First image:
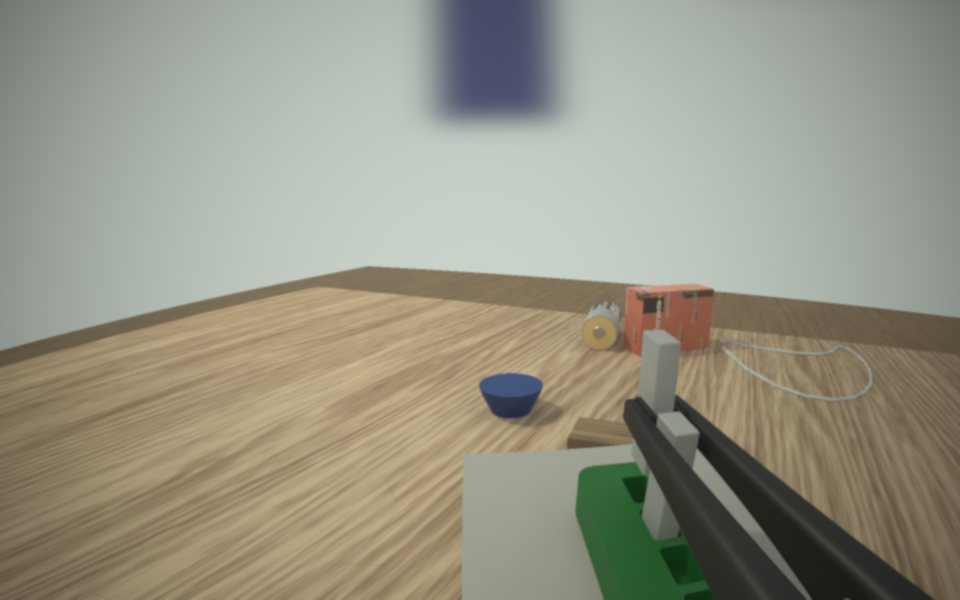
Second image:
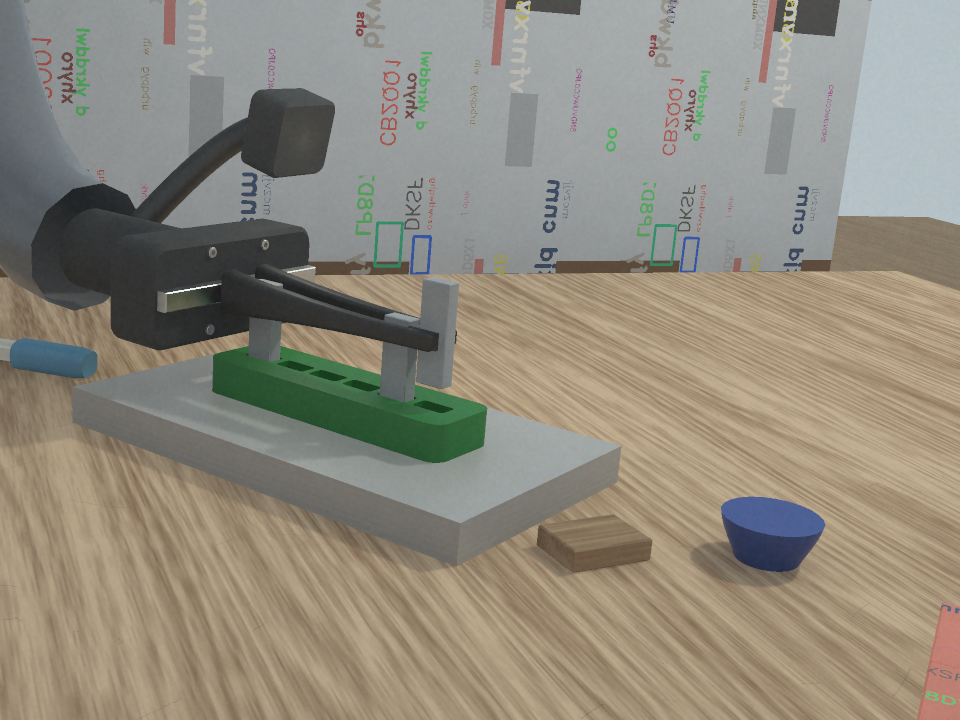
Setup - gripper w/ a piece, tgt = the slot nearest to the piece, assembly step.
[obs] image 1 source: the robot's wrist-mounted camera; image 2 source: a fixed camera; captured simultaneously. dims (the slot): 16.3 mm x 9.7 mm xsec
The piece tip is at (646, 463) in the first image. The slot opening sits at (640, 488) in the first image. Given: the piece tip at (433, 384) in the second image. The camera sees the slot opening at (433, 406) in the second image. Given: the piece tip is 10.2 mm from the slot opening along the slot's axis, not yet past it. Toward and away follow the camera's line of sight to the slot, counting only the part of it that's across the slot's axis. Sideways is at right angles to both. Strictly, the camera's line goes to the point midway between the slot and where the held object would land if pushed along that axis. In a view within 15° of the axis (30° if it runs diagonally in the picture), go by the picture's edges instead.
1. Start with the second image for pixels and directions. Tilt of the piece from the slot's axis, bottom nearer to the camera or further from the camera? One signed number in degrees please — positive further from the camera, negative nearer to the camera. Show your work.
If it were straight, the piece would be seen about 73° from end-on
It's seen about 74° from end-on
Its top leans 74 - 73 = 1° further from the camera, so its bottom points nearer to the camera
Answer: -1
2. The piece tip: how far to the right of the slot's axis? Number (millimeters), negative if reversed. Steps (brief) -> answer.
Bottom at (433, 384), slot at (433, 406)
Gap along the axis ≈ 10.2 mm
Pushed straight in, it lands at (431, 407)
Its miss has a component of 1.2 px to the left
Scale that way ≈ 2.34 px/mm
Offset = 1.2 / 2.34 = 0.5 mm
Answer: -0.5
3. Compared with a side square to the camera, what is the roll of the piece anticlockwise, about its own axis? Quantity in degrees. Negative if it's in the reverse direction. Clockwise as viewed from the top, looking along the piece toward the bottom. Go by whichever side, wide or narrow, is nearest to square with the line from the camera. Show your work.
Across its bottom, its midline runs from (421, 381) to (446, 387)
Square to the camera, that would run from (417, 383) to (449, 385)
So it's rolled about 36° clockwise
Answer: -36
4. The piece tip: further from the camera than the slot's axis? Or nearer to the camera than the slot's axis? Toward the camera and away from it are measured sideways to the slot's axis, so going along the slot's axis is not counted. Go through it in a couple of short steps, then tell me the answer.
The second image: bottom at (433, 384), slot at (433, 406)
The first image: bottom at (646, 463), slot at (640, 488)
Let g be the gap along the axis, d the offset away from the second image's camera, and s the offset to the right in the second image
s ≈ -0.5 mm
In the second image it looks 9.5 mm out along the axis: 0.95 g + 0.31 d = 9.5
In the first image it looks 8.7 mm out along the axis: 0.83 g - 0.48 d + 0.28 s = 8.7
Solving: g = 10.2 mm, d = -0.7 mm
Answer: Nearer
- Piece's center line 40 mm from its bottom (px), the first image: (660, 352)
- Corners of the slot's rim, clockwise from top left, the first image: (620, 477), (645, 475), (661, 500), (634, 503)
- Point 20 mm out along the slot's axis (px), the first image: (648, 438)
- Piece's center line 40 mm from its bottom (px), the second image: (440, 292)
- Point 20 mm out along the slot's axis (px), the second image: (436, 361)
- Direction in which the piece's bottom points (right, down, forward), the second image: [-0.08, 0.97, 0.25]
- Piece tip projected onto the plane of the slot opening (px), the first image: (643, 488)
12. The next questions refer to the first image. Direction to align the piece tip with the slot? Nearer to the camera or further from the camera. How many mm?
Nearer, 0.4 mm
